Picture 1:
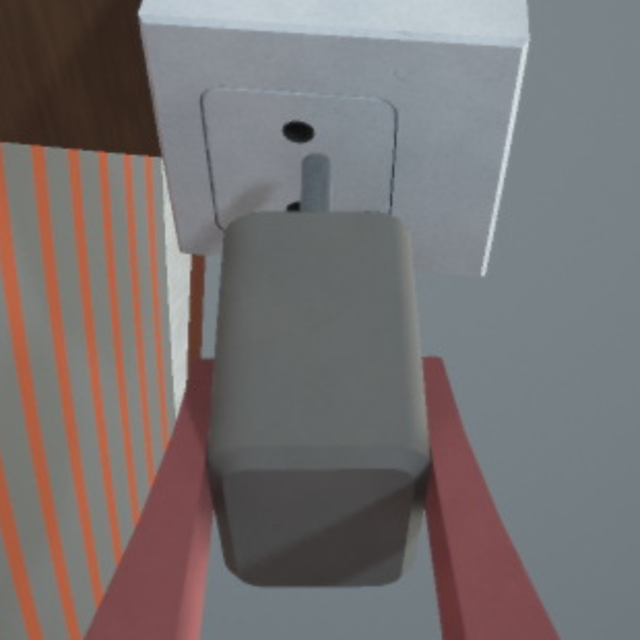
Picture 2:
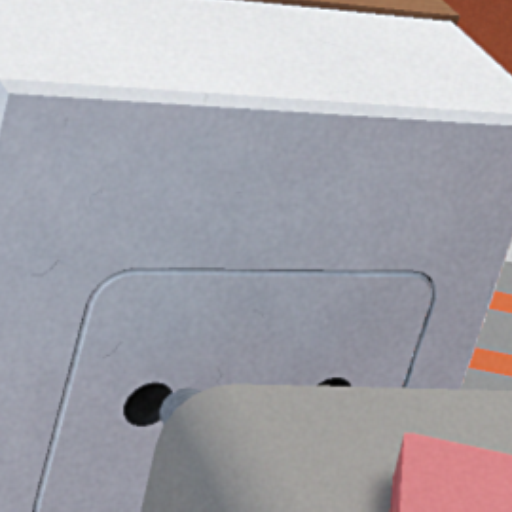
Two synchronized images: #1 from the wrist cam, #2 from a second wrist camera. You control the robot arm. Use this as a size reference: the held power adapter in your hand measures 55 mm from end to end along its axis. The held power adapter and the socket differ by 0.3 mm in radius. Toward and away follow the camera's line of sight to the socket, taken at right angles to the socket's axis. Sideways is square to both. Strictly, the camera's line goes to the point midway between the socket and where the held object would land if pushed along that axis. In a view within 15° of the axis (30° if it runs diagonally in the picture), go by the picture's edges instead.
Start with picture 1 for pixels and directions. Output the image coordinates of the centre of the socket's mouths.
(299, 173)

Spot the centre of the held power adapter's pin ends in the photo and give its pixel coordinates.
(316, 206)

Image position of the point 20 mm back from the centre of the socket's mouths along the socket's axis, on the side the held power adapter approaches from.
(283, 278)

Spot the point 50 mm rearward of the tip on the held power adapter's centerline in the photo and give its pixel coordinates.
(319, 501)

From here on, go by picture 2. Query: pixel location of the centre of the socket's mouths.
(242, 401)

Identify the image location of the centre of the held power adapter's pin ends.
(280, 408)

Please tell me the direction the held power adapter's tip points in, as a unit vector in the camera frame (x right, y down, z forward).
[-0.40, -0.29, 0.87]

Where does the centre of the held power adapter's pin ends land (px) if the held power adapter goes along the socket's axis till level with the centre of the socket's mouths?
(257, 372)

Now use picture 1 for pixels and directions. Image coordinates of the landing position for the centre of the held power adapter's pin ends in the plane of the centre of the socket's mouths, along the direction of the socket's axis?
(320, 177)

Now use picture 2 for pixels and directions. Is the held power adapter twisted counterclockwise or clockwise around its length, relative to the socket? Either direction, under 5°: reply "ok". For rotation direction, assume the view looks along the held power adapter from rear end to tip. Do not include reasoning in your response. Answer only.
ok

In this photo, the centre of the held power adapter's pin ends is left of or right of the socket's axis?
Right

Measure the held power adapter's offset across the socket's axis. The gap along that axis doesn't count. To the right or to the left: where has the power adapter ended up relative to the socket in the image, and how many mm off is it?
To the right, 2.6 mm

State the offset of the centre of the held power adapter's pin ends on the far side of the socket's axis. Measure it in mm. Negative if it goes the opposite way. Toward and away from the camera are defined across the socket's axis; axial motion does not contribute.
-2.0

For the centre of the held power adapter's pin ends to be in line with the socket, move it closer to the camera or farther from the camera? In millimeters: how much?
Farther, 2.0 mm

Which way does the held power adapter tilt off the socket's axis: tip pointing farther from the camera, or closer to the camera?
Farther
